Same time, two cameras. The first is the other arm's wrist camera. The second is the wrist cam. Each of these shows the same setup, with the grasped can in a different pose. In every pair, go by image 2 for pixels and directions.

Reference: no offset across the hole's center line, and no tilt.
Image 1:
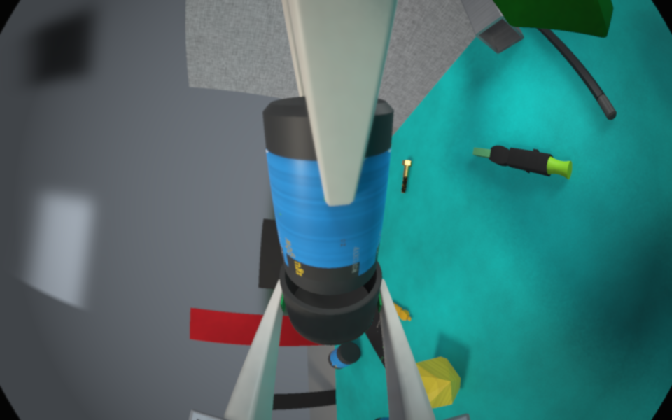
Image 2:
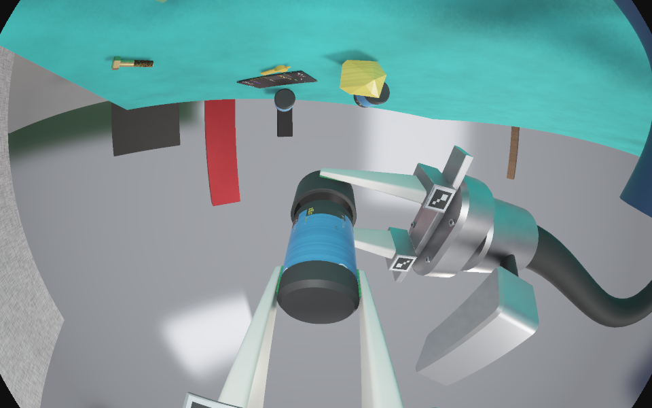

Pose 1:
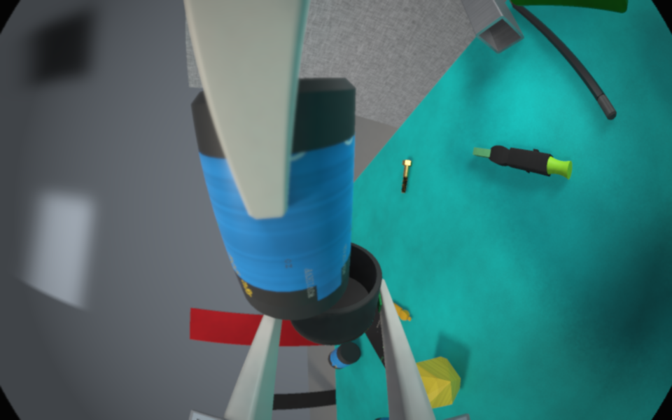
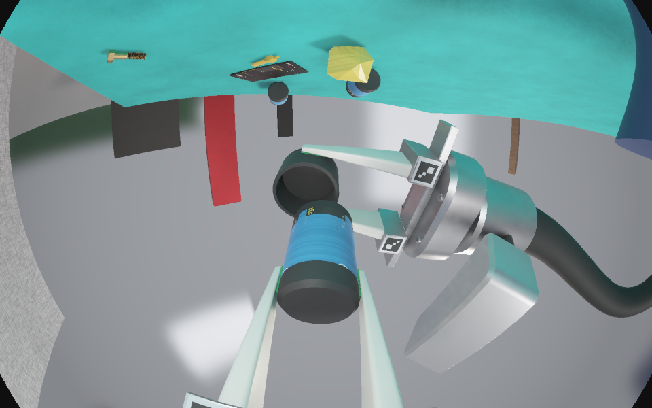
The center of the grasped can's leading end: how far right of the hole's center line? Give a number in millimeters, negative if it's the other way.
12.1
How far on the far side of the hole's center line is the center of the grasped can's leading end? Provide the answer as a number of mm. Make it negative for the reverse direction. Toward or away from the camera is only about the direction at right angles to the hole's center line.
11.4
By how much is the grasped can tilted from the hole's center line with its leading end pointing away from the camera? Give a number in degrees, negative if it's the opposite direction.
0
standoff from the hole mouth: 9.9 mm
